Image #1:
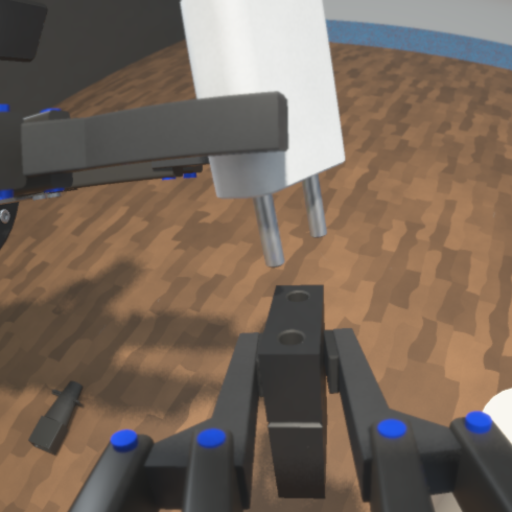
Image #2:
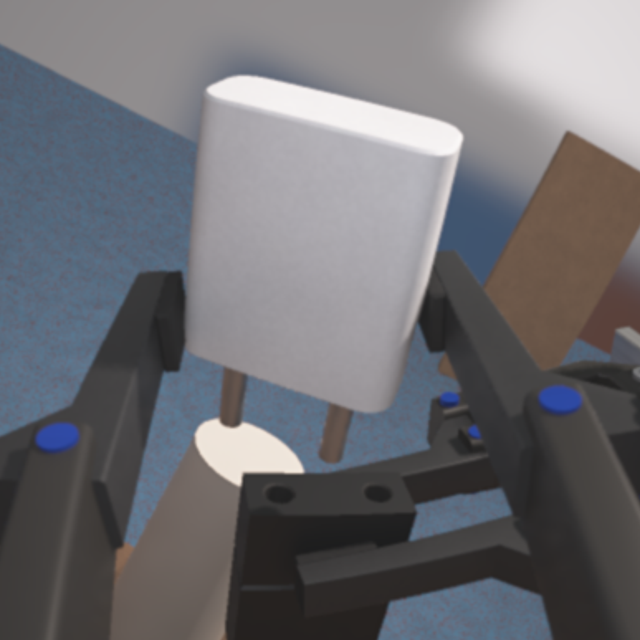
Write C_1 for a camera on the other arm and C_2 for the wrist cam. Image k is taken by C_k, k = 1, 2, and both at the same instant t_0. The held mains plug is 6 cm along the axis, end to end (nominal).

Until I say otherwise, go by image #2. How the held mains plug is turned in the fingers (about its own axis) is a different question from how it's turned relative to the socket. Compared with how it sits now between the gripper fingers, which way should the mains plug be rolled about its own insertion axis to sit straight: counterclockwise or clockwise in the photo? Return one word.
counterclockwise
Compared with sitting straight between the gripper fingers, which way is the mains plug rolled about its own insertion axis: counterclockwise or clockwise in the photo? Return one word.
clockwise
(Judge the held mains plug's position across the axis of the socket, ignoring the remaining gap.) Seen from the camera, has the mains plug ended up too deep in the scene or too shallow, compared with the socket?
Too shallow
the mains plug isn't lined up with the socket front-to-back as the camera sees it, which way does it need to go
back, away from the camera
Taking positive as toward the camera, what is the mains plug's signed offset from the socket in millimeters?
+2 mm
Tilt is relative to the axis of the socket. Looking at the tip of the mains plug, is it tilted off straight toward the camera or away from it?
Away
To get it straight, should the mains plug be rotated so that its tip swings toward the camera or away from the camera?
Toward the camera
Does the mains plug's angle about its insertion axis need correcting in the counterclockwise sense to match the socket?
Yes.
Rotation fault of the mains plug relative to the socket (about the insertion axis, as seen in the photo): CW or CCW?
CW
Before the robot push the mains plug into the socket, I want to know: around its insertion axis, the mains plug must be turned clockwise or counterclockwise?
Counterclockwise
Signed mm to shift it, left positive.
-11 mm
